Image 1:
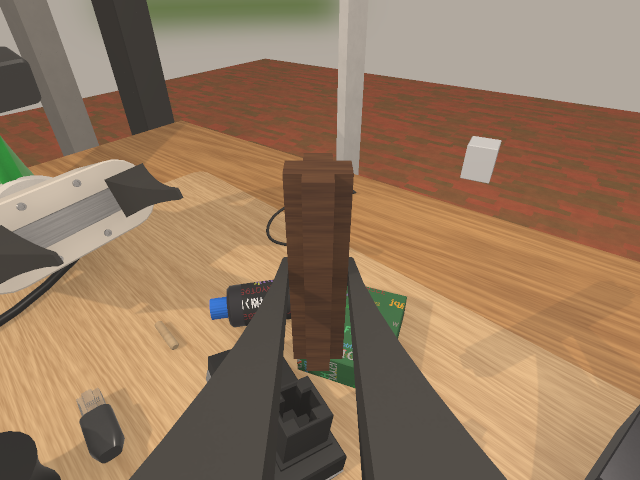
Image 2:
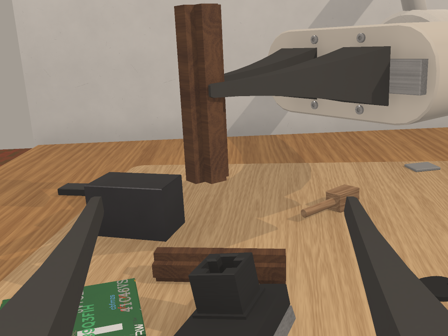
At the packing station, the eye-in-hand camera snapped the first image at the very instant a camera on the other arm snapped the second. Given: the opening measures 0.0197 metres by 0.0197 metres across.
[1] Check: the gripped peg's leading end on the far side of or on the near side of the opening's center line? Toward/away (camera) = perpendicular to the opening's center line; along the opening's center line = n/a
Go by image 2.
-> Far side
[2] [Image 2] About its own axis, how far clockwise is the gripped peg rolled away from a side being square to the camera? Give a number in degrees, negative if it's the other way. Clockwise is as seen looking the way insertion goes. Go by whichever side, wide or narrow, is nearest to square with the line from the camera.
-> -33
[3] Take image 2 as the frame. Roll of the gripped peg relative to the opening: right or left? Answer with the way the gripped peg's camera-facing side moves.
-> Left
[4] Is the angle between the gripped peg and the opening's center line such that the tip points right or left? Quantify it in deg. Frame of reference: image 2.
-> 9 deg left
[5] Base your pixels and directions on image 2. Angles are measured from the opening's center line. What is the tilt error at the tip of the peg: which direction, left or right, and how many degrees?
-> Left, 9°
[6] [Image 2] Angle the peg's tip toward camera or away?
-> toward
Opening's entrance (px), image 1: [298, 403]
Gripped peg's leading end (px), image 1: [318, 350]
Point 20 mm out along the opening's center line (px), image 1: [303, 374]
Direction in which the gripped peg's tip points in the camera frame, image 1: [0.00, 0.81, 0.58]
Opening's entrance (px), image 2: [220, 263]
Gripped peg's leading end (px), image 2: [207, 178]
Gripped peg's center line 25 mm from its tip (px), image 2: [204, 127]
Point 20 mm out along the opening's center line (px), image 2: [212, 225]
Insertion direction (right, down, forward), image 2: [0.21, 0.96, 0.19]
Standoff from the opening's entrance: 42.0 mm
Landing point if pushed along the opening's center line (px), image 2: [225, 257]
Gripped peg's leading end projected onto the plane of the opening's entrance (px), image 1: [305, 414]
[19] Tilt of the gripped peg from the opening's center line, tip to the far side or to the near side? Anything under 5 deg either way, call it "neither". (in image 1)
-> Far side
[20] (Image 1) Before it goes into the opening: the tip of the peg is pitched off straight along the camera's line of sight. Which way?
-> Away from the lens
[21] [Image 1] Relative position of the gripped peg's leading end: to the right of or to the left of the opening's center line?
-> Right
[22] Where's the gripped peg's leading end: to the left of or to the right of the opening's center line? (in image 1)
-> Right
